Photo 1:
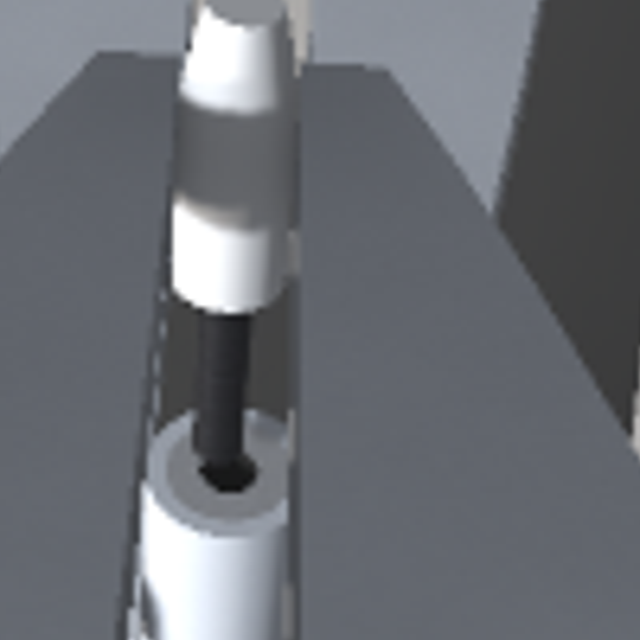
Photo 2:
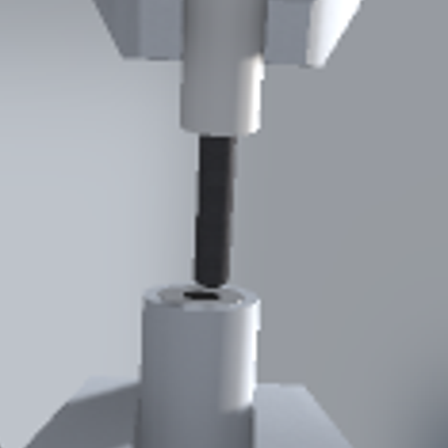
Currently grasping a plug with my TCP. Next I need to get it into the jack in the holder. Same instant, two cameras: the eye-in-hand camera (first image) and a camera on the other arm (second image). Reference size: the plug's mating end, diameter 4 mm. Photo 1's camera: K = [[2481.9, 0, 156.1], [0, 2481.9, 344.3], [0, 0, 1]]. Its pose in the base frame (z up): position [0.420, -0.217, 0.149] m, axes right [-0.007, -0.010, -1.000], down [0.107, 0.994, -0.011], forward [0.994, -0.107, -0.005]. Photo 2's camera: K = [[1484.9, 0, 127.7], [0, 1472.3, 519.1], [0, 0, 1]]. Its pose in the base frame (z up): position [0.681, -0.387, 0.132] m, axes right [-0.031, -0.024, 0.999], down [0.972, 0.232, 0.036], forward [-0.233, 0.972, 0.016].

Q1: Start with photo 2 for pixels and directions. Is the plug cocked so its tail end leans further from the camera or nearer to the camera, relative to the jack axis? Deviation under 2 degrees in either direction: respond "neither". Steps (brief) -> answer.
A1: If it were straight, the plug would be seen about 77° from end-on
It's seen about 70° from end-on
Its tail end leans 77 - 70 = 7° nearer to the camera, so its tip points further from the camera
So: Nearer
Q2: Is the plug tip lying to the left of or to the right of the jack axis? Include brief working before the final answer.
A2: Tip at (210, 283), jack at (201, 295)
Gap along the axis ≈ 1.6 mm
Pushed straight in, it lands at (210, 297)
Its miss has a component of 9.0 px to the right
Scale that way ≈ 8.78 px/mm
Offset = 9.0 / 8.78 = 1.0 mm
So: Right
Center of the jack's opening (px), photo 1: (229, 470)
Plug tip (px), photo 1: (217, 451)
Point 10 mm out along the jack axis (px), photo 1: (234, 388)
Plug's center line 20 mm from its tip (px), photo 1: (230, 254)
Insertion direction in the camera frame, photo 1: [-0.02, 0.66, 0.75]
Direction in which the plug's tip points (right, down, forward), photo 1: [-0.03, 0.75, 0.66]
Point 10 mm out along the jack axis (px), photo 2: (205, 208)
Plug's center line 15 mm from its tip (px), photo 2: (217, 153)
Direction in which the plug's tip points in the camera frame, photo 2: [-0.02, 0.87, 0.49]
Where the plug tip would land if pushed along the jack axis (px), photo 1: (216, 464)
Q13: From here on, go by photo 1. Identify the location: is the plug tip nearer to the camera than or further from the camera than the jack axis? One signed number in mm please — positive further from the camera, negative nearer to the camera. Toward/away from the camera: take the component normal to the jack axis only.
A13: +0.6
